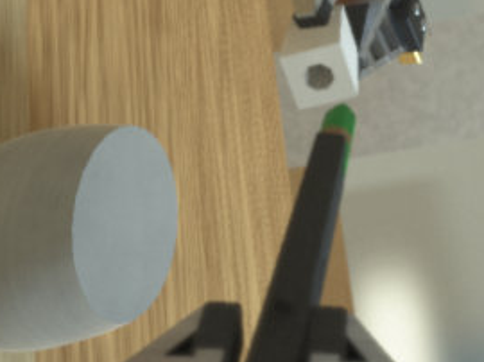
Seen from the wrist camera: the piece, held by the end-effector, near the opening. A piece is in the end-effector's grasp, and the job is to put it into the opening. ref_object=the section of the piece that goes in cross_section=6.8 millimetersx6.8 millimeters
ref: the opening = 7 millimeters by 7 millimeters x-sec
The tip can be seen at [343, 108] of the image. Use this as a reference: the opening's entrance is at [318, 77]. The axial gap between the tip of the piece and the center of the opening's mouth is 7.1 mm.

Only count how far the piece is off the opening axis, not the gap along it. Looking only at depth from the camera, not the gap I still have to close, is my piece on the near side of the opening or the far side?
It's on the far side.
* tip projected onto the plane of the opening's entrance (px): [343, 91]
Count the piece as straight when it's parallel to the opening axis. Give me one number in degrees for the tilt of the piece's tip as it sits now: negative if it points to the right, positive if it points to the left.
-7°
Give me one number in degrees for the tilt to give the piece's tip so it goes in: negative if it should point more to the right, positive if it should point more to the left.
+7°
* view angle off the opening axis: 31 degrees
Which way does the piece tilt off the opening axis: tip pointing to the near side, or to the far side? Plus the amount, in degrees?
near side, 1 degree
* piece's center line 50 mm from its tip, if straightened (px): [335, 328]
